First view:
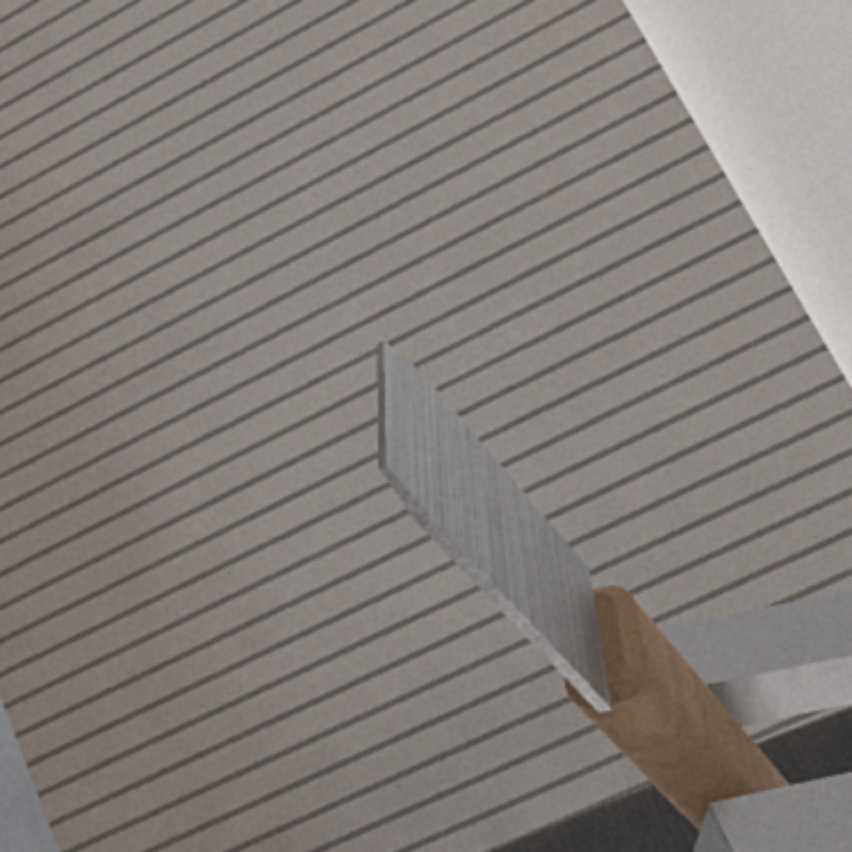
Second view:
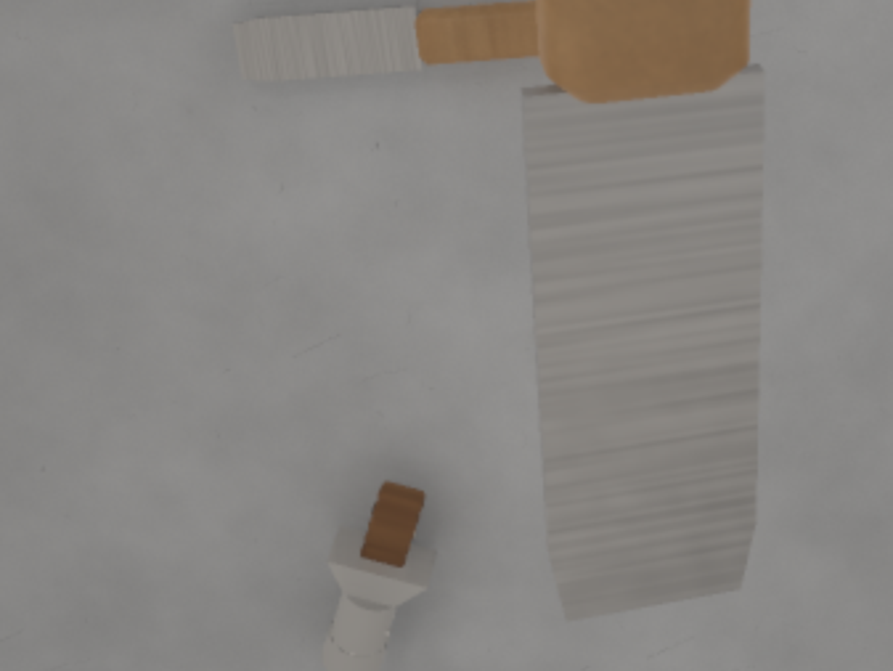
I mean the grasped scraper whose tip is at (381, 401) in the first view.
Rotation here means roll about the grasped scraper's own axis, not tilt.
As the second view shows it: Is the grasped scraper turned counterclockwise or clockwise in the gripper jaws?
counterclockwise

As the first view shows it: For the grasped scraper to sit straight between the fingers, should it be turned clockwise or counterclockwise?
counterclockwise

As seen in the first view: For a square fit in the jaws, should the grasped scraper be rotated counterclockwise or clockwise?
counterclockwise
